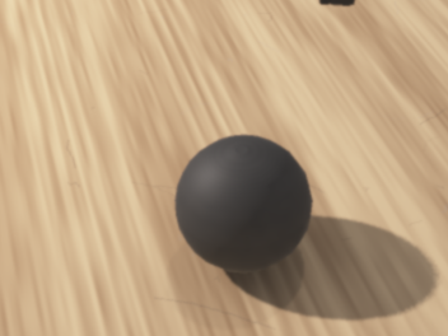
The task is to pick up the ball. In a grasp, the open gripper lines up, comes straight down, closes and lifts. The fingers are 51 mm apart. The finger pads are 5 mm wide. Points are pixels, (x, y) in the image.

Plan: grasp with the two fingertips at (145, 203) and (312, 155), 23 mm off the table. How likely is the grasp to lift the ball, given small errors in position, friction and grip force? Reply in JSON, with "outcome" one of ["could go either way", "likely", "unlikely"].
{"outcome": "could go either way"}
